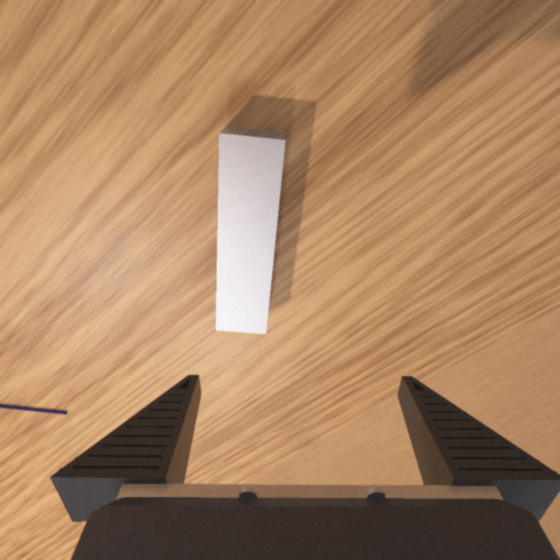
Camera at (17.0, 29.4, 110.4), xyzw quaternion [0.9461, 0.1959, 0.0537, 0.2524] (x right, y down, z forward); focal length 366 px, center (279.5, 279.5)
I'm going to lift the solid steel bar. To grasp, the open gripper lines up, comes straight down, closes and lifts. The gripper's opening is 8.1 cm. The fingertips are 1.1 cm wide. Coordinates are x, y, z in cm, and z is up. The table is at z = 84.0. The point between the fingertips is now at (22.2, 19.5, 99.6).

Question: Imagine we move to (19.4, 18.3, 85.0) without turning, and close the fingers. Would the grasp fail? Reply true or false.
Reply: false

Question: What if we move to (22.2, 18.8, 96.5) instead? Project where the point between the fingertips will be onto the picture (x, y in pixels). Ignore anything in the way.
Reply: (291, 346)

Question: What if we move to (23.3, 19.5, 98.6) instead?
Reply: (322, 374)

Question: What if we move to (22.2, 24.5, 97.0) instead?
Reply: (348, 254)

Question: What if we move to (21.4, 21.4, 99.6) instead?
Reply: (302, 345)
